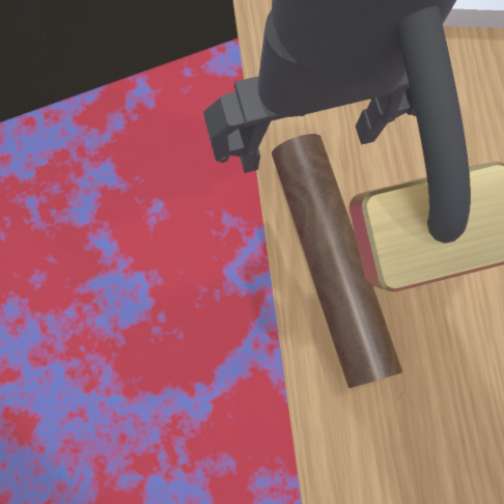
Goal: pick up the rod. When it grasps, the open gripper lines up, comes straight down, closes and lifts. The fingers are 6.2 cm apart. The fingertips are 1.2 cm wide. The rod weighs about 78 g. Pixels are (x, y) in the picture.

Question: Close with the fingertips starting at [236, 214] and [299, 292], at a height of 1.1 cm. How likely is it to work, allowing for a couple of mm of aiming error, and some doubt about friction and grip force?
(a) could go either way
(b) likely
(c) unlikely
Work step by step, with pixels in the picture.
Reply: Way in: clear.
Between the pads: nothing. They close 0.4 cm to the side of it.
Answer: c
